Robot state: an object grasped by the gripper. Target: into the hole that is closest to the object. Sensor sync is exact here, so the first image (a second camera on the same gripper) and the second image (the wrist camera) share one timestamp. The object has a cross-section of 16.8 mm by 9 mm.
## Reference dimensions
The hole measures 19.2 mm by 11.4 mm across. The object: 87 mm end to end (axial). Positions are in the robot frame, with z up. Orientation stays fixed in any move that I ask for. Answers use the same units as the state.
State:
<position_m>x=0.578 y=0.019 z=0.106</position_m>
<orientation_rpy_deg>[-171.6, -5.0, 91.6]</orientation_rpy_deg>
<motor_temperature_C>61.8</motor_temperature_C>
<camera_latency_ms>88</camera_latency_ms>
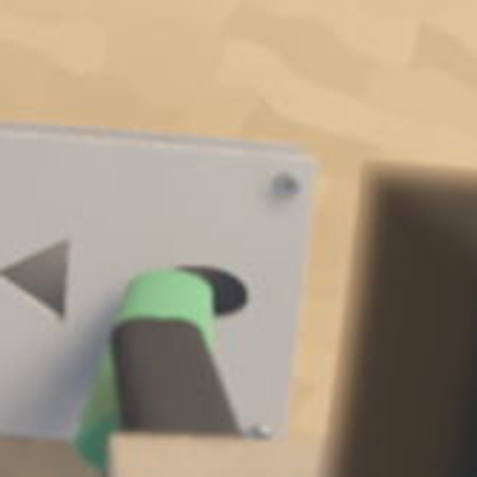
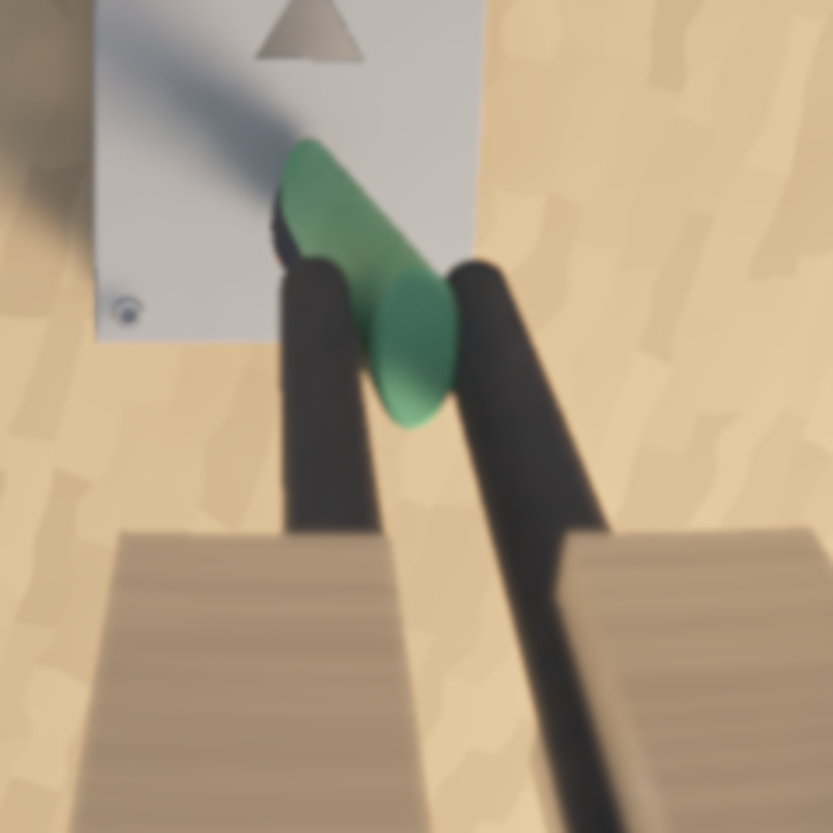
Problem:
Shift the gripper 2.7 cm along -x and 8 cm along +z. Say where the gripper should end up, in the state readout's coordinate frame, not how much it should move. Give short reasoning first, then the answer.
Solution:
Now at x=0.578 y=0.019 z=0.106
Move by x=-0.027 y=0.000 z=0.080
x: 0.578 - 0.027 = 0.551
y: 0.019 + 0.000 = 0.019
z: 0.106 + 0.080 = 0.186
Answer: x=0.551 y=0.019 z=0.186
